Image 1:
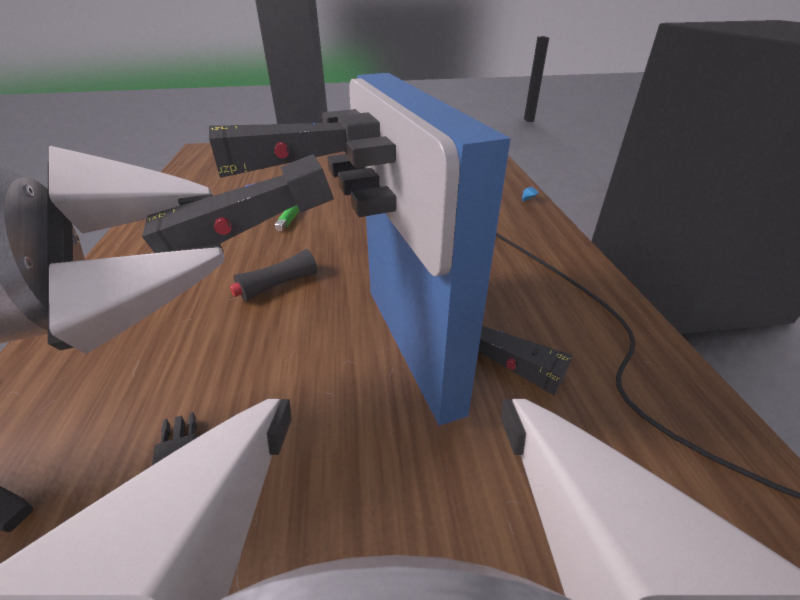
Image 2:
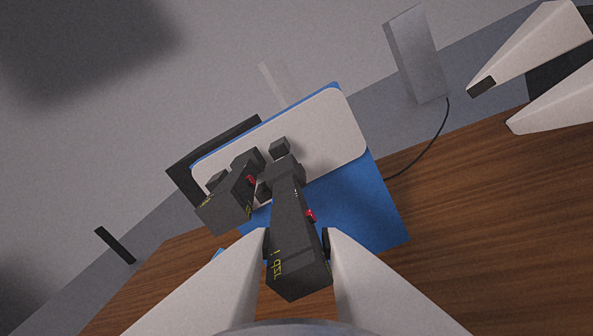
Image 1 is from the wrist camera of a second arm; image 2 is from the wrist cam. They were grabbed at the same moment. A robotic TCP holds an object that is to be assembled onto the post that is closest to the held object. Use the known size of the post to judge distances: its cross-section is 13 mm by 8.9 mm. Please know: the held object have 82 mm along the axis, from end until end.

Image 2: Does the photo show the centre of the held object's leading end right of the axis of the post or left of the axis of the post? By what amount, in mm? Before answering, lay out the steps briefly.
Leading end at (284, 169), post at (278, 152)
Gap along the axis ≈ 13.7 mm
Pushed straight on, it lands at (285, 162)
Its miss has a component of 7.9 px right
Scale that way ≈ 1.38 px/mm
Offset = 7.9 / 1.38 = 5.7 mm
=> right, 5.7 mm

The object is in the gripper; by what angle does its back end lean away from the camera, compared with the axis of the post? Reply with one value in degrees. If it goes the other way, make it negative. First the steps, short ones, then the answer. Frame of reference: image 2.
Leading end at (284, 169)
50 mm back along its center line: (292, 223)
If it were straight, that would be at (279, 207)
The difference has a component of 15.5 px away from the camera
At about 1.73 px/mm, that's 15.5 / 1.73 = 9.0 mm
Its back end leans asin(9.0 / 50) = 10° that way, so its leading end points toward the camera
=> 10

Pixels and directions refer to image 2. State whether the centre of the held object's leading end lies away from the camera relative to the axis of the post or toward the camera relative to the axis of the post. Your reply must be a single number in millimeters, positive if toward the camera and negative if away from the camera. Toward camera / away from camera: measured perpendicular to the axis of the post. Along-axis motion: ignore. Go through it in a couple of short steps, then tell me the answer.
Image 2: leading end at (284, 169), post at (278, 152)
Image 1: leading end at (323, 176), post at (349, 154)
Let g be the gap along the axis, d the offset away from image 2's camera, and s the offset to the right in image 2
s ≈ 5.7 mm
In image 2 it looks 10.4 mm out along the axis: 0.31 g + 0.95 d - 0.05 s = 10.4
In image 1 it looks 13.9 mm out along the axis: 0.98 g + 0.18 d - 0.11 s = 13.9
Solving: g = 13.6 mm, d = 6.8 mm
=> -6.8

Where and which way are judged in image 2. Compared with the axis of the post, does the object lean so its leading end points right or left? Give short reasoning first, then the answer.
Leading end at (284, 169)
50 mm back along its center line: (292, 223)
If it were straight, that would be at (279, 207)
The difference has a component of 15.8 px right
At about 2.01 px/mm, that's 15.8 / 2.01 = 7.9 mm
Its back end leans asin(7.9 / 50) = 9° that way, so its leading end points left
=> left

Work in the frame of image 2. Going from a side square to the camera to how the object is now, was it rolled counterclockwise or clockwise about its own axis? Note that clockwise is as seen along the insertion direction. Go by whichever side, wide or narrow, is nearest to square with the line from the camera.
counterclockwise

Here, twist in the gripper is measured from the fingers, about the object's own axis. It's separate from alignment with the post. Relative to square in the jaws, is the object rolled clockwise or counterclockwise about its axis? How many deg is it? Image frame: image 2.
counterclockwise, 29°
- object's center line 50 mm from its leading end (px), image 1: (224, 215)
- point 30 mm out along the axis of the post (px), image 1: (286, 162)
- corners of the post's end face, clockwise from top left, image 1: (346, 143), (352, 150), (353, 165), (347, 158)
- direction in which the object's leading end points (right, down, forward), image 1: [0.91, -0.40, 0.11]
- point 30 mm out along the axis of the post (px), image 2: (275, 167)
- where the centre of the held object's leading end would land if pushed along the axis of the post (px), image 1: (351, 172)
